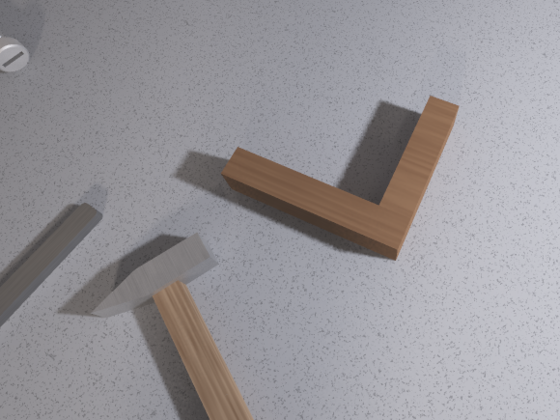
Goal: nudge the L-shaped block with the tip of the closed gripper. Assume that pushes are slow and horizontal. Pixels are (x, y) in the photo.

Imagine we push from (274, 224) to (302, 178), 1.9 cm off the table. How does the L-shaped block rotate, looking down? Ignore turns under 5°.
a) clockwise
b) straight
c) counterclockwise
a
